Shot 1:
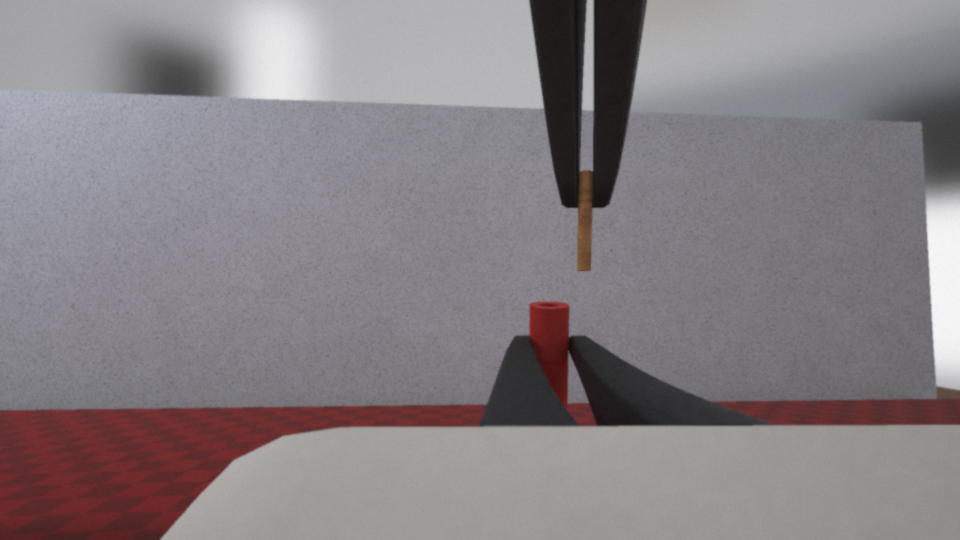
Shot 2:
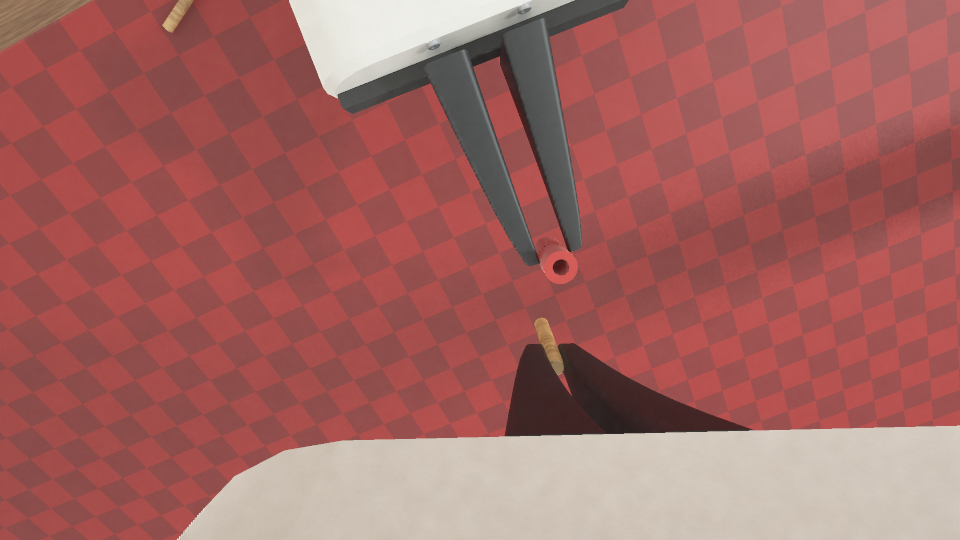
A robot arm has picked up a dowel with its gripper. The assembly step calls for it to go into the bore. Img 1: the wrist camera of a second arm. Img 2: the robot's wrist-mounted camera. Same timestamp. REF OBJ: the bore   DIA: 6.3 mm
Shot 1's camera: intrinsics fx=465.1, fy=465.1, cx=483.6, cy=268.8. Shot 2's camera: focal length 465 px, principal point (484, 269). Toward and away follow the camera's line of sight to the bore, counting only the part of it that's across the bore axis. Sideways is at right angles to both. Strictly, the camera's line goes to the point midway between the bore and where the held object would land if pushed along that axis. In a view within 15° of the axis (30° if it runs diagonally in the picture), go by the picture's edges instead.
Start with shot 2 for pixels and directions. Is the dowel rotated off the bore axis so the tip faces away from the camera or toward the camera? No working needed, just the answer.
toward
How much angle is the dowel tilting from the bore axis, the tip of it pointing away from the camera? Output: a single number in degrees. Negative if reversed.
-2
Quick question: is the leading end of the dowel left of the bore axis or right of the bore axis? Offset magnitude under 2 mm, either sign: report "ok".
left
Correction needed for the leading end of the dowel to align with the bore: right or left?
right
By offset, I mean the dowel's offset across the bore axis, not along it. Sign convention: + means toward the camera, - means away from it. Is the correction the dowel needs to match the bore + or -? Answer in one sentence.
The correction is +.
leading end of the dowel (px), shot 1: (583, 270)
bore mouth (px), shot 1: (549, 304)
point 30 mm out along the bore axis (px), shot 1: (550, 213)
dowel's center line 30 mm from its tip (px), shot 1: (585, 187)
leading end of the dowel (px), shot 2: (541, 323)
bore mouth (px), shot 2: (560, 267)
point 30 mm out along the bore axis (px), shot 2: (576, 287)
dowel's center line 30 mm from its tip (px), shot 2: (553, 359)
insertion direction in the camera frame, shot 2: [-0.01, -0.22, 0.98]
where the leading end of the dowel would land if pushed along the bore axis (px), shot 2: (538, 315)
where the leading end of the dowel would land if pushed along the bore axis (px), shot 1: (583, 296)
